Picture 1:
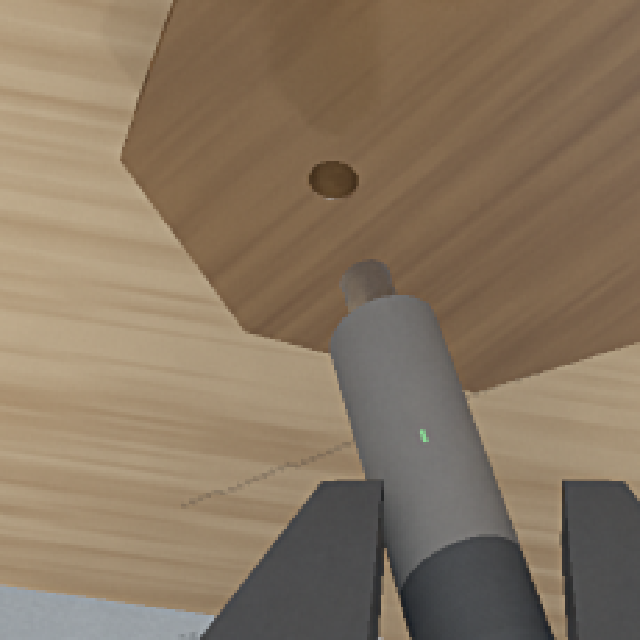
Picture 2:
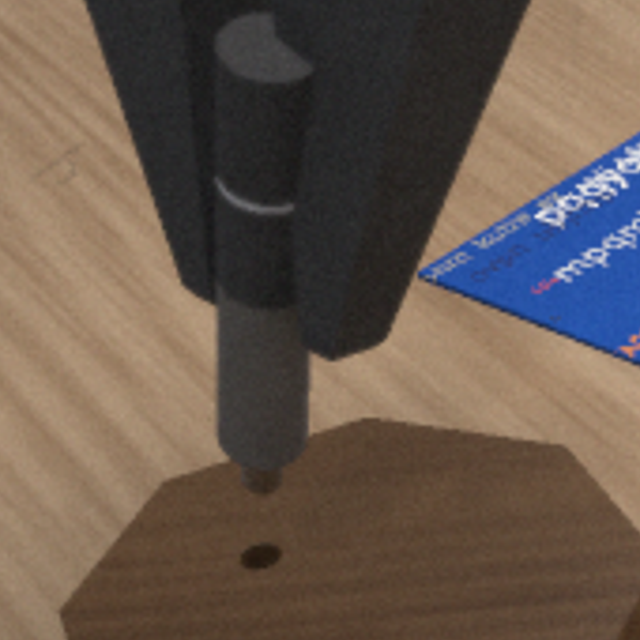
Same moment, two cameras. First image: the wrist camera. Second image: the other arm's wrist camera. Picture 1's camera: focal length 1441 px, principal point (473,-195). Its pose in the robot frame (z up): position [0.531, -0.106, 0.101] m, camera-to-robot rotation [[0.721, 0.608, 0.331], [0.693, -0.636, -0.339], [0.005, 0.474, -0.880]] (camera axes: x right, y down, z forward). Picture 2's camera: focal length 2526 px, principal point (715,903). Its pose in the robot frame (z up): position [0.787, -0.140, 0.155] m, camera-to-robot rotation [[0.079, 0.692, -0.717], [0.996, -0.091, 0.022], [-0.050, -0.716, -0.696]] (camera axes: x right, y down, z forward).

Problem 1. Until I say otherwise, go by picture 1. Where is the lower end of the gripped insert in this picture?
(364,277)

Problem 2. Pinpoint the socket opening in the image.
(333,181)

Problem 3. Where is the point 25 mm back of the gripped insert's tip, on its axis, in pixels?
(458,567)

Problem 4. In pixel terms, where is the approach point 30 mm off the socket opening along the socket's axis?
(296,499)

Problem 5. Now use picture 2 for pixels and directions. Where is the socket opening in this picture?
(259,556)

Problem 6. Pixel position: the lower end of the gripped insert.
(261,479)

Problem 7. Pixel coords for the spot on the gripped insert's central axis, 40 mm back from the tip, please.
(267,146)

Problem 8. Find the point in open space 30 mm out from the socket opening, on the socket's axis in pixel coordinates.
(201,285)

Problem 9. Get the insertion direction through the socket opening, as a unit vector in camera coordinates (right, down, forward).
[0.05, 0.72, 0.70]

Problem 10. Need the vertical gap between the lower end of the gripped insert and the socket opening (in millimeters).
10.5 mm

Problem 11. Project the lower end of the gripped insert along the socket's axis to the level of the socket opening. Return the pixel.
(280,569)

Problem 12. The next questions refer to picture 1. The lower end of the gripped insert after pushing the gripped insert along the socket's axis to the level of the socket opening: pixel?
(372,182)

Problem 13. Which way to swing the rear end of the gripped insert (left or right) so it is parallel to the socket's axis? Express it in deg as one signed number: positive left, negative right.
17.4

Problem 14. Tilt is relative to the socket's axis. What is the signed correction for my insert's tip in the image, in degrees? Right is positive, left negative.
17.4°

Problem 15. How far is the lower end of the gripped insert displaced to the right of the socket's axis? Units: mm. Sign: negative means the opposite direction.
3.3

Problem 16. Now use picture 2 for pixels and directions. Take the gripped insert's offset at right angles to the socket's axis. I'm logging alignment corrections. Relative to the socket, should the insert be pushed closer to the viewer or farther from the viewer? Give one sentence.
It should be pushed farther from the viewer.

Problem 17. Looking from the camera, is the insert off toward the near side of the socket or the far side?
Near side

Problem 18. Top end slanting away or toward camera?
toward

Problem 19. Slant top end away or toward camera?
away

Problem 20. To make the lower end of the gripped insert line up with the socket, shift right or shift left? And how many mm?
left, 1.7 mm

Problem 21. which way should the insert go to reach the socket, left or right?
left
